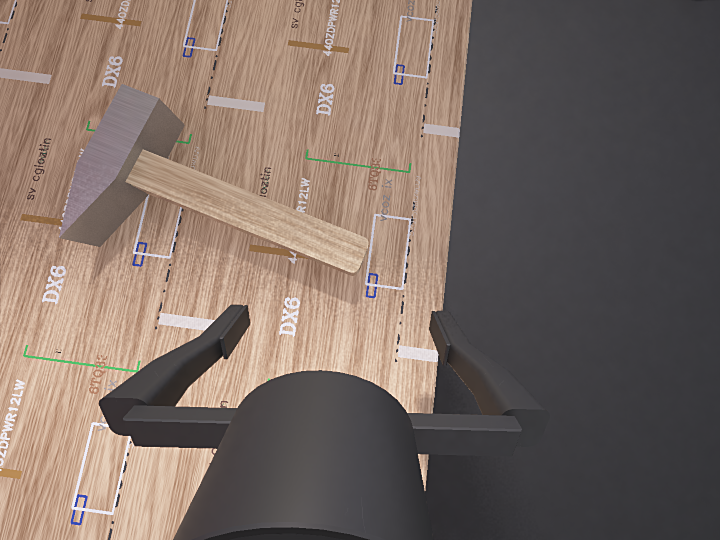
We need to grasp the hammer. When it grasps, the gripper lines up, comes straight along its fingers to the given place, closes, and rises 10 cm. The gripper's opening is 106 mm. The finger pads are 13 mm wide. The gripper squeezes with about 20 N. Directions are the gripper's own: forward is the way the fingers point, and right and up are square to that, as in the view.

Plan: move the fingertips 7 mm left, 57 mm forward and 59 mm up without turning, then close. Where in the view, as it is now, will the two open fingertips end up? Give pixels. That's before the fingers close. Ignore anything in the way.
(259, 196) and (412, 201)

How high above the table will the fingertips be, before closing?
38 mm

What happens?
The fingers miss it, and close on air.

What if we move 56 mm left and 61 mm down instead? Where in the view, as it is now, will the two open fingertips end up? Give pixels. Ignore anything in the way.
(178, 390) and (336, 394)

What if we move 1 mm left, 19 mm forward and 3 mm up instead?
(257, 295) and (421, 300)

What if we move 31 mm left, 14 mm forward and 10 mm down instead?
(211, 315) and (375, 320)

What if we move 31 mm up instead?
(242, 265) and (437, 271)
